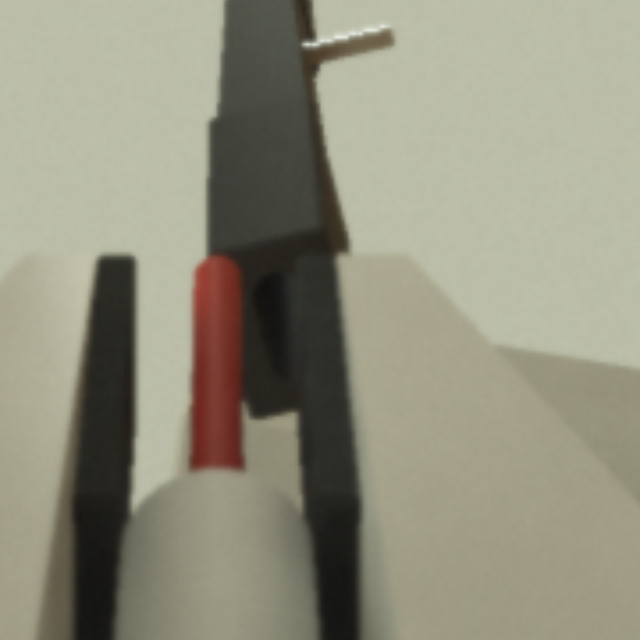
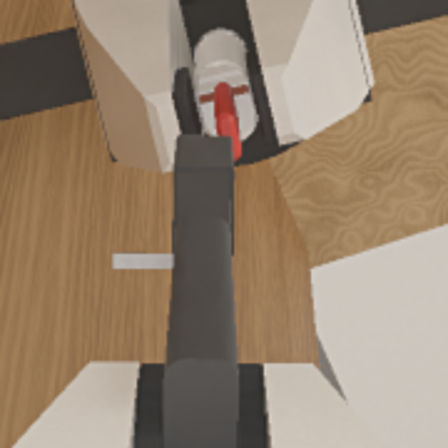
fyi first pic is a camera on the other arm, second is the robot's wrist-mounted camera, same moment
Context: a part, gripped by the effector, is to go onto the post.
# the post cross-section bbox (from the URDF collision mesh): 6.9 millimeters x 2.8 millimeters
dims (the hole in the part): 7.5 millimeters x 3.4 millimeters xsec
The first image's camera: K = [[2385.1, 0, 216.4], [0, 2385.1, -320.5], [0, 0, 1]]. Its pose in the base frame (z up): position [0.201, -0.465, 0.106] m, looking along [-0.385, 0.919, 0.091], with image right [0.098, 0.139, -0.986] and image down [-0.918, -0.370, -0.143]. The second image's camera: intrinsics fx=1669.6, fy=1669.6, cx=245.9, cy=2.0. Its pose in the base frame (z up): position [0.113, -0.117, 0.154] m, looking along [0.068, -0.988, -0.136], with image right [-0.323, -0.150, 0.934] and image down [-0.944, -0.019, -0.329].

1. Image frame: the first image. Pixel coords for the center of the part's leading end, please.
[287, 327]
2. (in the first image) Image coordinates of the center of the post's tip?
[216, 304]
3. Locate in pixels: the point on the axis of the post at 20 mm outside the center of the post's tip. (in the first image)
[216, 166]
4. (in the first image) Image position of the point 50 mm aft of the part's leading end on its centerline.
[270, 36]
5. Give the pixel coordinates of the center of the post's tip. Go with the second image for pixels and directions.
[228, 138]
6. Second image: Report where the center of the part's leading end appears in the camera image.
[203, 176]
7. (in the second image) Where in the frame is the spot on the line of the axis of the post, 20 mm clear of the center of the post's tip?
[230, 168]
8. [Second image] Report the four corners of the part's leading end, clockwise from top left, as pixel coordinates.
[176, 134], [232, 134], [231, 219], [175, 218]
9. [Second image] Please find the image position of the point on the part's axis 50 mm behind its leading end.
[202, 276]
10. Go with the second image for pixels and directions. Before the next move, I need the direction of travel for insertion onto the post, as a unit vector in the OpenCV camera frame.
[-0.02, -0.11, 0.99]
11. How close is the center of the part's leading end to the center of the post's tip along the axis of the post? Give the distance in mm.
4 mm
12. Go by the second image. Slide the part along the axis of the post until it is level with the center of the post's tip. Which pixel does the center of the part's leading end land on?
[203, 170]
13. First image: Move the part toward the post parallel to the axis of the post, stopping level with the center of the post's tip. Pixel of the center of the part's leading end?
[289, 360]
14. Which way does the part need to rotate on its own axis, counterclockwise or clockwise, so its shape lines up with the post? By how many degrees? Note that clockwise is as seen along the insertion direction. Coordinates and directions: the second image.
Counterclockwise, 14°
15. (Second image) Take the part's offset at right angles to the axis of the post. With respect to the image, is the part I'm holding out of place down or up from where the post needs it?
down
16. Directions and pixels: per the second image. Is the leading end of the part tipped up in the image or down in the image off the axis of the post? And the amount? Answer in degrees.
0°
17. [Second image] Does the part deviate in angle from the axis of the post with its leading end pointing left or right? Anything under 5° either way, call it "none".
none
